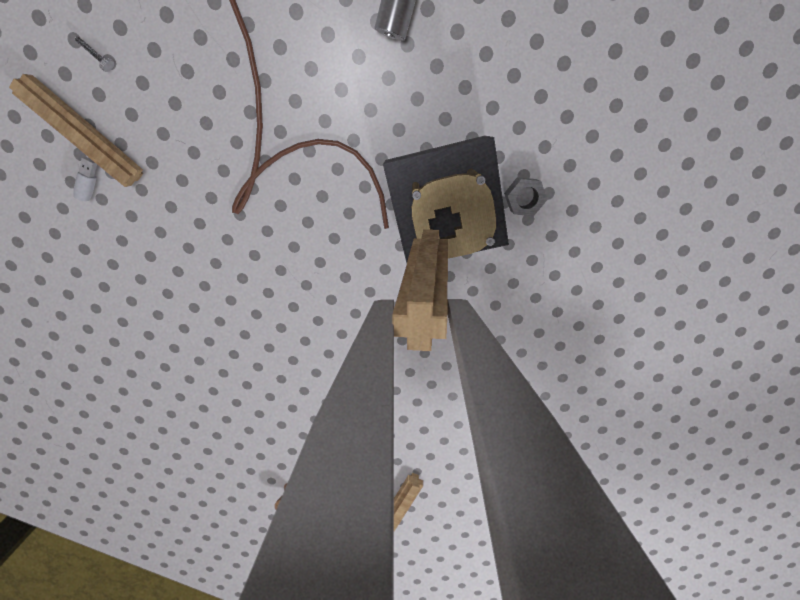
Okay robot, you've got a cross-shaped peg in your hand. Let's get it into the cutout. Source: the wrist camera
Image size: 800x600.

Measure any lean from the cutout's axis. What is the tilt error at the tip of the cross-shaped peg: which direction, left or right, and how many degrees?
Right, 5°

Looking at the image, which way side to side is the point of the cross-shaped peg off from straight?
Right

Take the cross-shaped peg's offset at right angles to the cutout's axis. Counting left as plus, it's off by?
11 mm

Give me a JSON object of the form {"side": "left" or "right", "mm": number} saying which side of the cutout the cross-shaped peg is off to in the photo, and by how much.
{"side": "left", "mm": 11}

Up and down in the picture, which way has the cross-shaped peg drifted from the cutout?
Down

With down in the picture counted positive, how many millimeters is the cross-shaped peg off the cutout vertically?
1 mm

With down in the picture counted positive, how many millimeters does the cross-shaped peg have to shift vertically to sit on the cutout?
-1 mm

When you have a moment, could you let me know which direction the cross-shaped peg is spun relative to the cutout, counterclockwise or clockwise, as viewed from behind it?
Clockwise
